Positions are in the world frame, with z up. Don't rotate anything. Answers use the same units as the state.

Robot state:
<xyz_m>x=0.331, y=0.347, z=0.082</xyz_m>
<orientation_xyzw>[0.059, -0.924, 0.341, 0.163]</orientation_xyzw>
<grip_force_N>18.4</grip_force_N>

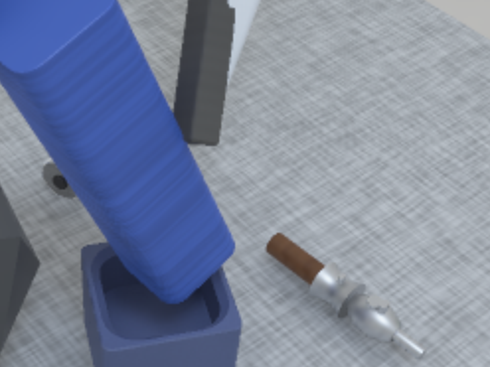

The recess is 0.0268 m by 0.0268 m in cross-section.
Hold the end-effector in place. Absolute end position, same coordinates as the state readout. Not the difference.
x=0.331, y=0.347, z=0.082
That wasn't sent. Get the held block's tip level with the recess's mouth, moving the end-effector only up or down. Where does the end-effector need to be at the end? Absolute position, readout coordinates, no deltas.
x=0.331, y=0.347, z=0.077
